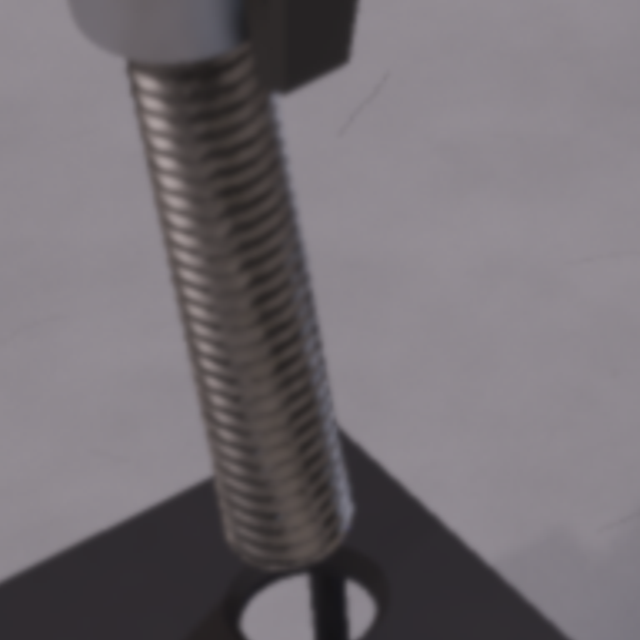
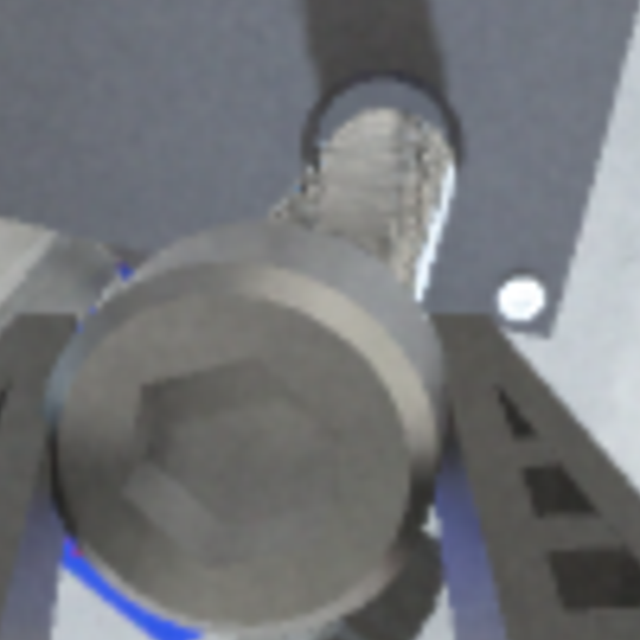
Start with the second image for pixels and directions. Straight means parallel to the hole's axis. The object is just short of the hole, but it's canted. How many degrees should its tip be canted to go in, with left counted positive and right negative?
+4°
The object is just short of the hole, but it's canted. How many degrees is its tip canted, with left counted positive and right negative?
-4°
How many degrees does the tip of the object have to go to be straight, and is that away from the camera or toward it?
8°, toward the camera
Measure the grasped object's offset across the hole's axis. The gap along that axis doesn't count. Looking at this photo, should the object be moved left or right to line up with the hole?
It should be moved left.
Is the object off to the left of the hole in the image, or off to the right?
It's off to the right.
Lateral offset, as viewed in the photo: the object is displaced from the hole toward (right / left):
Right
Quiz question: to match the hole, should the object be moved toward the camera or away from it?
Away from it
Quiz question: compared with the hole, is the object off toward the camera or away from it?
Toward it
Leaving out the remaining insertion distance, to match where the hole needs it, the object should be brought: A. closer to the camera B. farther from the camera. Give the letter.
B
